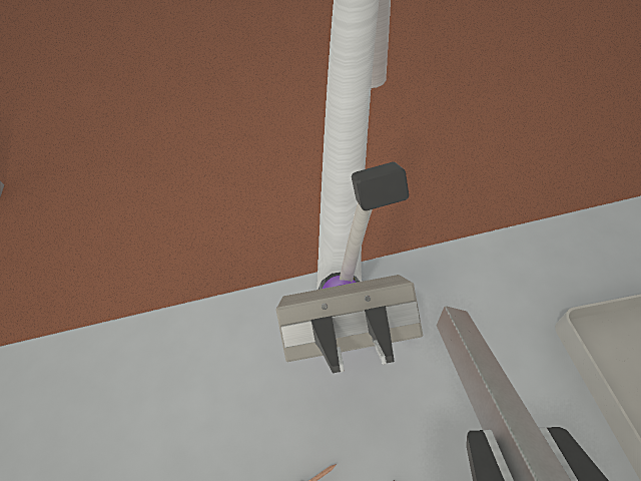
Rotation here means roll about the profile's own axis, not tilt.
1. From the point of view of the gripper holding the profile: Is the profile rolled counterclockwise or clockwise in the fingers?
clockwise
